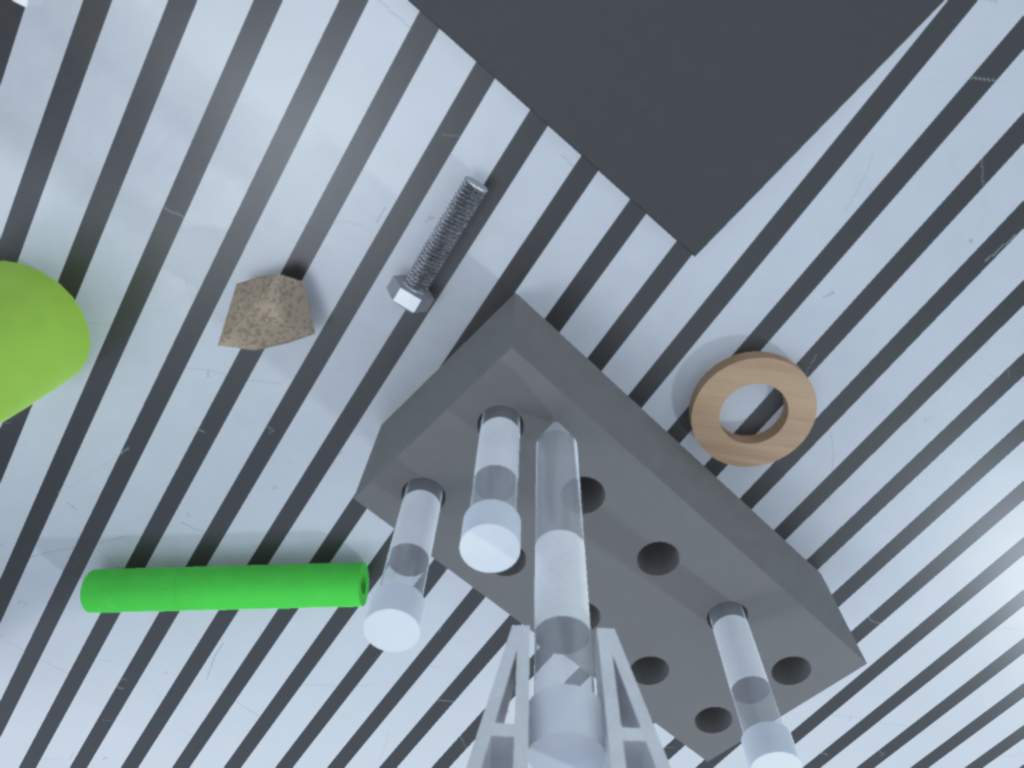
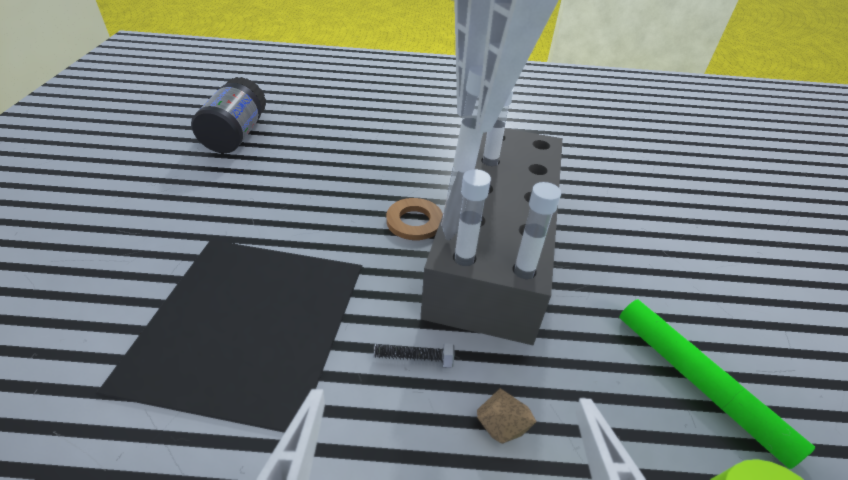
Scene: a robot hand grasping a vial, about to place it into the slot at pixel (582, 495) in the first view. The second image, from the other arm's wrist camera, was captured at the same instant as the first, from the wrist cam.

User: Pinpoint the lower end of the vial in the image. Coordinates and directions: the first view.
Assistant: [555, 426]

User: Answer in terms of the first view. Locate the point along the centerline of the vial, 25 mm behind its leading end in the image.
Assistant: [557, 482]

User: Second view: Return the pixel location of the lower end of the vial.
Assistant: [448, 238]

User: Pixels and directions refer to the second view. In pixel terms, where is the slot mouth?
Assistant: [474, 220]

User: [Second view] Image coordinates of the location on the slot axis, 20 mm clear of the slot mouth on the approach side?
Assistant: [478, 193]

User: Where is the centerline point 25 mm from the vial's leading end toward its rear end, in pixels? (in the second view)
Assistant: [455, 203]

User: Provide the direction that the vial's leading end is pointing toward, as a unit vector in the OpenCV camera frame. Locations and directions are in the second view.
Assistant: [-0.13, 0.75, 0.65]

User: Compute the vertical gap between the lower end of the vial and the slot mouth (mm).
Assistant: 1.8

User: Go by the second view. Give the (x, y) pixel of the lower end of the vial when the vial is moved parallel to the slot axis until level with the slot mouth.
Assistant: [448, 241]

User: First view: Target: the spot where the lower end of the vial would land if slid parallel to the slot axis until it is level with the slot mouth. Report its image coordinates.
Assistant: [555, 422]

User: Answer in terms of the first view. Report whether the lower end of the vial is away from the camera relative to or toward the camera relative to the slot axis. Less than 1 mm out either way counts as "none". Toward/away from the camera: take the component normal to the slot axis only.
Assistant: toward

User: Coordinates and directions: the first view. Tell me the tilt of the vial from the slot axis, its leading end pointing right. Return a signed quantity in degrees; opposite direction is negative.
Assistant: +1

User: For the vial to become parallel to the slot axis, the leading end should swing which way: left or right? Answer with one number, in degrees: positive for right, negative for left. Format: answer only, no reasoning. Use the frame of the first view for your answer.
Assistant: -1

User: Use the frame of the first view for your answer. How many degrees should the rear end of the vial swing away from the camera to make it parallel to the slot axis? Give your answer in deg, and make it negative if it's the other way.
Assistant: -5

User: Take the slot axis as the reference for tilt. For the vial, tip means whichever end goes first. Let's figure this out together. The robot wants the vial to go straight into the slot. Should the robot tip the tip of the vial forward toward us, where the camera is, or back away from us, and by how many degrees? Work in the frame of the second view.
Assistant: Back away from us, 3 degrees.

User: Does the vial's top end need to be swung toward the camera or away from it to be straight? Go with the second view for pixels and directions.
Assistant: The top end needs to be swung toward the camera.
